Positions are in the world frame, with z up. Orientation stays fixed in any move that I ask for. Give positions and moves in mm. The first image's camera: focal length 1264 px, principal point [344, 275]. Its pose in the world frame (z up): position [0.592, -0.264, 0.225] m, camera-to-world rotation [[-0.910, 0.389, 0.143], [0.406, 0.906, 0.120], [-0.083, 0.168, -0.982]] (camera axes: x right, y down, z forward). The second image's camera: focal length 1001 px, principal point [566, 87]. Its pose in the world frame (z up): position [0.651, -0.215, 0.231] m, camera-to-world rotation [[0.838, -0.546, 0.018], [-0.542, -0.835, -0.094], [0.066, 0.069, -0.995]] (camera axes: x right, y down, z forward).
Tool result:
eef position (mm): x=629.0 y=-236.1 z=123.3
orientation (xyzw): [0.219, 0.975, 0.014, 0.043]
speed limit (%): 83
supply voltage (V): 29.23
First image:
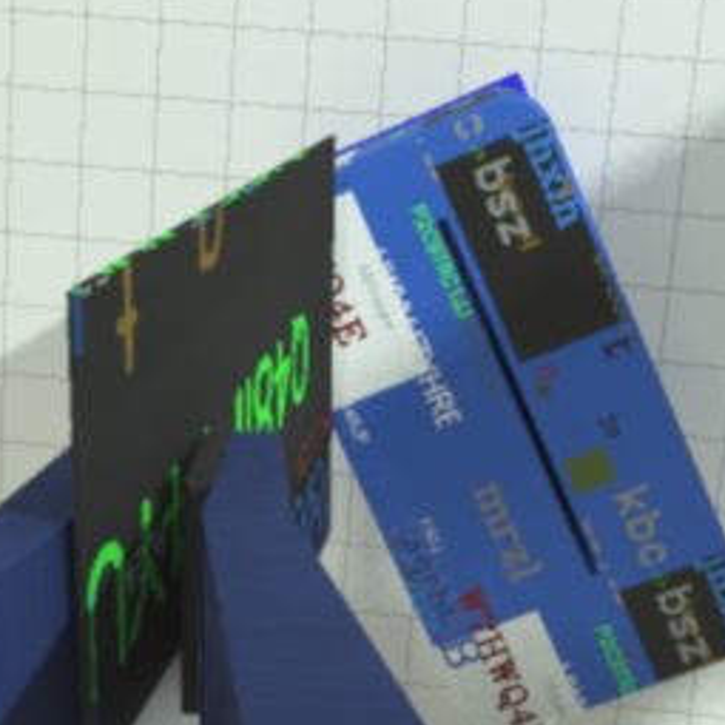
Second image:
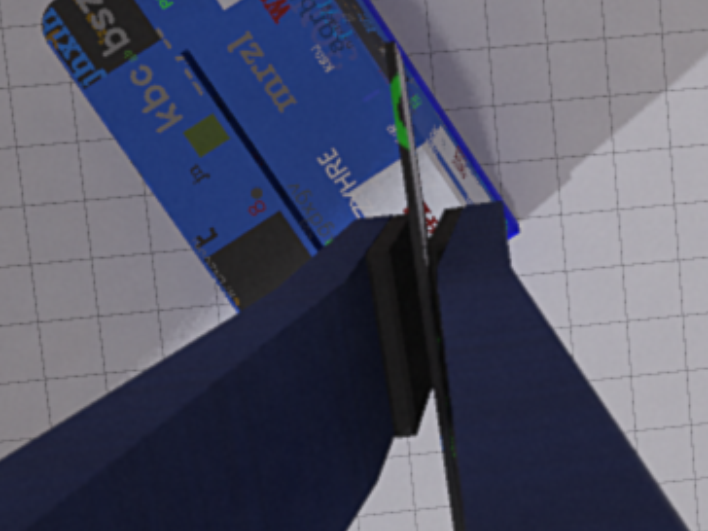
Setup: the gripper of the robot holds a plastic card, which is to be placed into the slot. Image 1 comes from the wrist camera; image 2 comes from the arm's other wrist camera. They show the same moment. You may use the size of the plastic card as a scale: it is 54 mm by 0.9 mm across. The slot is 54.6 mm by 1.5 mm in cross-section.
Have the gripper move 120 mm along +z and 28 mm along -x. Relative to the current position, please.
x=-28.0 y=0.0 z=120.0
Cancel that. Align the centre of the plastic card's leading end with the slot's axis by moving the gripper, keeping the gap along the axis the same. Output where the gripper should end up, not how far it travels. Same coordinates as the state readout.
x=609.9 y=-216.7 z=123.3
